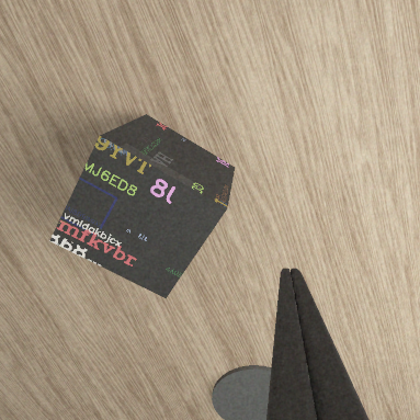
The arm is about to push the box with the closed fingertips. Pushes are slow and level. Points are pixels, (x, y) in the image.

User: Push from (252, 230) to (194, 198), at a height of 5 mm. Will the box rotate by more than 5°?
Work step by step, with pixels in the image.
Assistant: In the image, it goes mostly left.
The center of mass is at (155, 198). Projected to the push's height, it's at (167, 182).
The push's line passes through the center of mass.
Pushing left, through the center of mass, slides it with almost no turn.
Answer: No.
